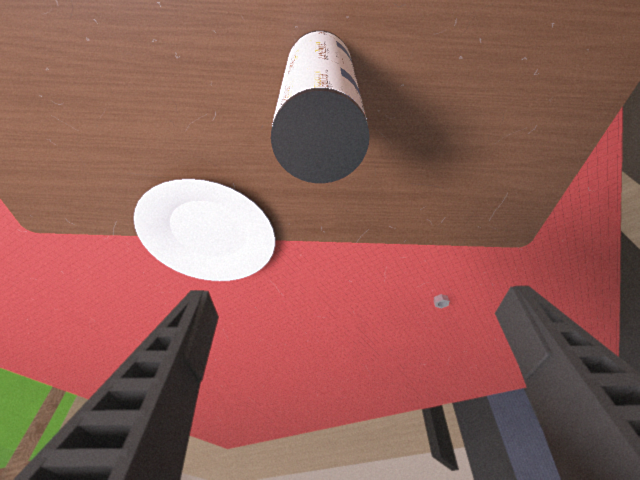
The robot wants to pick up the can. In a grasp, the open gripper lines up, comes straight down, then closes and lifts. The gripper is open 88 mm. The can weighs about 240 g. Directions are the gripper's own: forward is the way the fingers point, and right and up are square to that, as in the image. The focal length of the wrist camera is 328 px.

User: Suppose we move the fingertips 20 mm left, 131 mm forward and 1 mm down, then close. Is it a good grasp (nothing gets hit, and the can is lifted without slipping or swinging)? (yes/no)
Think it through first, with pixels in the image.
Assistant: Open fingertips: (231, 124) and (378, 122)
Their height above the table: 108 mm
Way in: clear.
The fingers overlap it by 26 mm from their tips.
Width at the pads: 54 mm
Once gripped, the pads press on it about 5° from head-on.
Weight: about 240 g
Center of mass: (319, 96), 1 mm horizontally from the middle of where it's gripped
The pads can hold that.
Answer: yes

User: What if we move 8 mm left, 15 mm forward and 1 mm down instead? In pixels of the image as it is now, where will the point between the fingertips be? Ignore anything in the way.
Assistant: (330, 267)

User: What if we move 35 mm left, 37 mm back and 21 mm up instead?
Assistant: (188, 401)

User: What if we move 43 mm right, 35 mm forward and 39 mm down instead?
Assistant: (437, 288)
